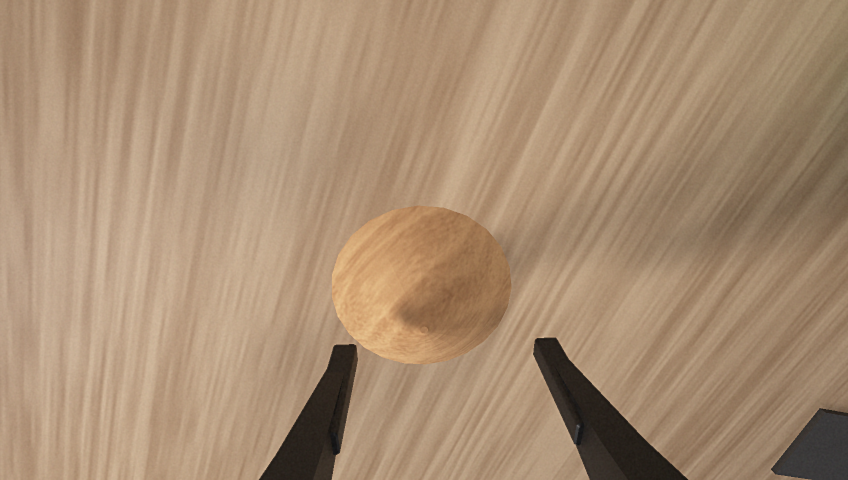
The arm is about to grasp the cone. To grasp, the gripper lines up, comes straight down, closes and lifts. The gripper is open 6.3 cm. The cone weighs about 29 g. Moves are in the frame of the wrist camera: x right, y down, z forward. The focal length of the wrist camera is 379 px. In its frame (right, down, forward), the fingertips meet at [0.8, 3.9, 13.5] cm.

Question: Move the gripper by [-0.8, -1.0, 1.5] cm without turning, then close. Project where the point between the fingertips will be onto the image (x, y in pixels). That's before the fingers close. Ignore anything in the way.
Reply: [423, 312]

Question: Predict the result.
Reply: It slips out of the fingers as they lift.

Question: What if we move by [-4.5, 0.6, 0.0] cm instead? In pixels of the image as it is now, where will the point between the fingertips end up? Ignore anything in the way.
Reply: [319, 365]

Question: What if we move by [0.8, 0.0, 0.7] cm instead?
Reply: [466, 343]
